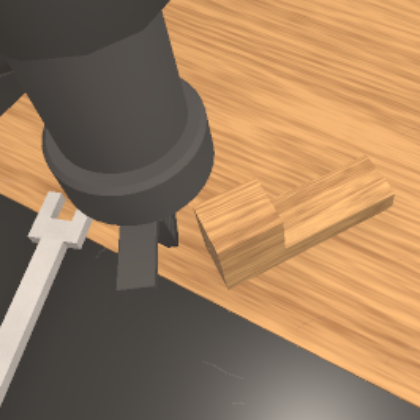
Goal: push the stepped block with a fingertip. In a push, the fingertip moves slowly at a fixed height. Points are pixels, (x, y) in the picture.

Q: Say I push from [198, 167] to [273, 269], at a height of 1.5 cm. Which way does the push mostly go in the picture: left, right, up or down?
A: down

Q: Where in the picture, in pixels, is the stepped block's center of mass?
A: [278, 222]

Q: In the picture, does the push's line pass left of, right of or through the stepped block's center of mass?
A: Left of it

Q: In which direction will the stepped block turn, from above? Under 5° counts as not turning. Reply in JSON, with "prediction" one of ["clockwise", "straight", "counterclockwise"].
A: {"prediction": "counterclockwise"}
